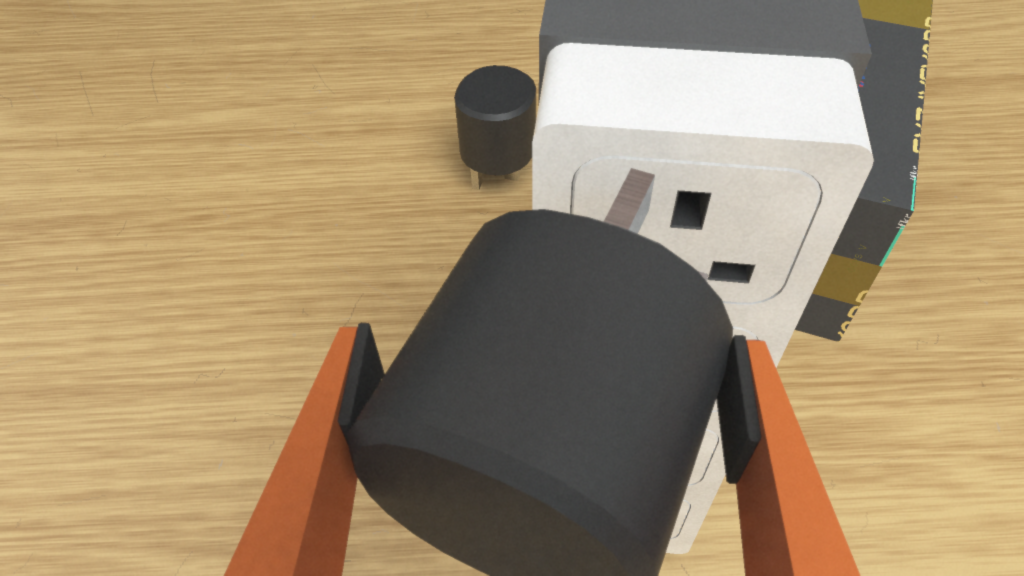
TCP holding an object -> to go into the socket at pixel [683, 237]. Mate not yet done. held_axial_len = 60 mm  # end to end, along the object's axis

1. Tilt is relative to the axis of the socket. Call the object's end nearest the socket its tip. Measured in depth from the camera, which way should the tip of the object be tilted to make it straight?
Toward the camera
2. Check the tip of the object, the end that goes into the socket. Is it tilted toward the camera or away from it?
Away from it
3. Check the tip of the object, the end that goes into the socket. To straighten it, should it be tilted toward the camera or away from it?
Toward the camera
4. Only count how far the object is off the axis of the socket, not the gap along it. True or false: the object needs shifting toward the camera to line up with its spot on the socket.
False
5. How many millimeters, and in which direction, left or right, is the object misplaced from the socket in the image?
8.6 mm, left
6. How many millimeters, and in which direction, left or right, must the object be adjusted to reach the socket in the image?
8.6 mm, right
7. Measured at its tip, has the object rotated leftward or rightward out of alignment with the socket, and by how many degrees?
Rightward, 17°
